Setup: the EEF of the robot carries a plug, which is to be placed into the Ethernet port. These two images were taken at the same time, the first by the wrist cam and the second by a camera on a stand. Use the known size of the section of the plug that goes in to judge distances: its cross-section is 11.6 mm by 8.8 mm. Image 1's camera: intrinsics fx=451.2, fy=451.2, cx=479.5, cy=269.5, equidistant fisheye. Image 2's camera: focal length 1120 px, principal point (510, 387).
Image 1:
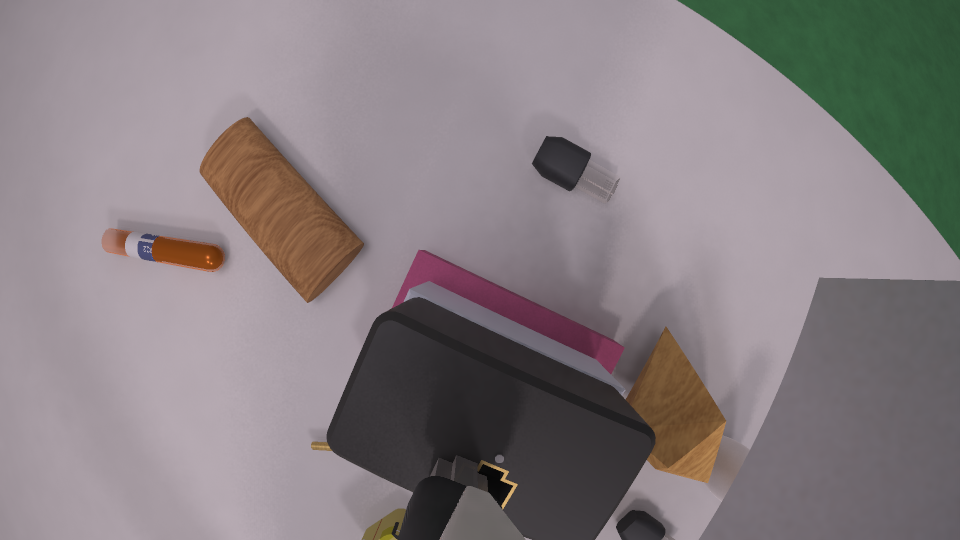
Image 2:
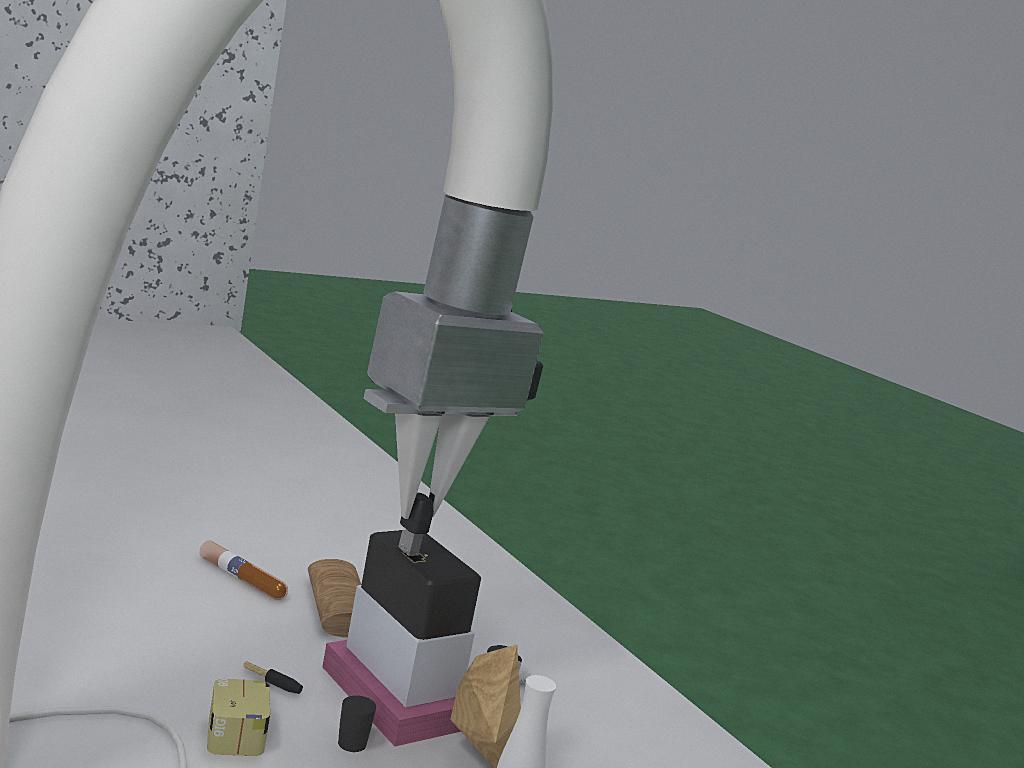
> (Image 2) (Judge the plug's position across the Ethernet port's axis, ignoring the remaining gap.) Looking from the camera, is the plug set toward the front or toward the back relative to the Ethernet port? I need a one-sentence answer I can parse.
It is set toward the back.
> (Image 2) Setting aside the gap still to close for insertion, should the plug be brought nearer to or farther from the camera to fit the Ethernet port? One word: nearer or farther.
nearer
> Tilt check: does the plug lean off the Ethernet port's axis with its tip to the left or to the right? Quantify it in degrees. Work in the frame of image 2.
3.2 deg left
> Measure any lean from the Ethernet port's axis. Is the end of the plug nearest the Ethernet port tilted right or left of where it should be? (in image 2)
left
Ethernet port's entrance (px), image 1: (482, 487)
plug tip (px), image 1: (457, 478)
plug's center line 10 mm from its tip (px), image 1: (455, 499)
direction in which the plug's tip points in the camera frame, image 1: [-0.01, 0.01, 1.00]
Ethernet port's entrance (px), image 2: (413, 557)
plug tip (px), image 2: (408, 551)
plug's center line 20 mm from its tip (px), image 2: (415, 520)
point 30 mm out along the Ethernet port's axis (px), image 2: (422, 509)
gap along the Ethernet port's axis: 0.5 mm
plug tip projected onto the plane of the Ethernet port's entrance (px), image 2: (407, 552)
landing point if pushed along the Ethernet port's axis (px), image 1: (457, 477)
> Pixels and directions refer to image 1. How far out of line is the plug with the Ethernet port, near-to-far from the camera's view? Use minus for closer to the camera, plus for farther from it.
-2.0 mm
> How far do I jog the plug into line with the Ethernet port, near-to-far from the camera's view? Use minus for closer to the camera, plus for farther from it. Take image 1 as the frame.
+2.0 mm
